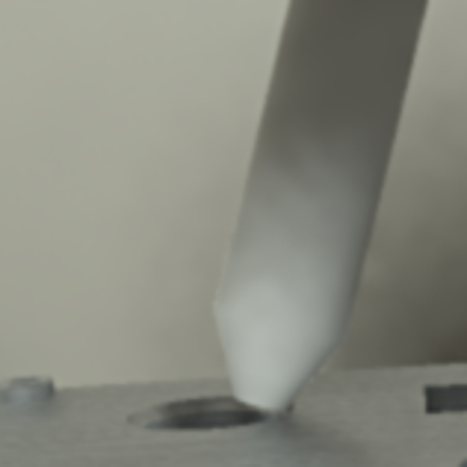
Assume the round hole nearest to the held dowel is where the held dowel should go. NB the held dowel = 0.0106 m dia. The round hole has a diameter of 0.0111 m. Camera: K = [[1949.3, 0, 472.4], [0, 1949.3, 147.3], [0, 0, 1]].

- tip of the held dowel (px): [260, 403]
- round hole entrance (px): [211, 412]
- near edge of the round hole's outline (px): [211, 426]
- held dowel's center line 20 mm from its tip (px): [321, 153]
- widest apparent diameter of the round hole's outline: 142 px
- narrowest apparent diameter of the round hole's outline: 27 px
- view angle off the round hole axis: 79.0 degrees
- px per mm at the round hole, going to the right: 12.9
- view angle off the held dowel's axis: 82.7 degrees
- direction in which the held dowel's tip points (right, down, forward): [-0.23, 0.97, -0.02]
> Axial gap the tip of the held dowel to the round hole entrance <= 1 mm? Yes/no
yes
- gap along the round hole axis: 1 mm
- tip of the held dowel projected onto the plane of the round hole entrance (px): [261, 413]
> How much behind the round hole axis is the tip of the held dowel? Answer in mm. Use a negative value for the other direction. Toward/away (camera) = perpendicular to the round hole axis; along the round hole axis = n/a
-2
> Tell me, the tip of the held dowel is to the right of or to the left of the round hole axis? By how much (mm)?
4 mm right
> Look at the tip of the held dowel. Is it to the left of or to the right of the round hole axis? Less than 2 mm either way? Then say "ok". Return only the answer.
right
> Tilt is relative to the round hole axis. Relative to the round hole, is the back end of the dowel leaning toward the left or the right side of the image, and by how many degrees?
Toward the right side, 17.2 degrees
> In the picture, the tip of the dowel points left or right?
left
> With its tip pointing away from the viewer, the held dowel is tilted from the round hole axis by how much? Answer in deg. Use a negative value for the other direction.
-3.0
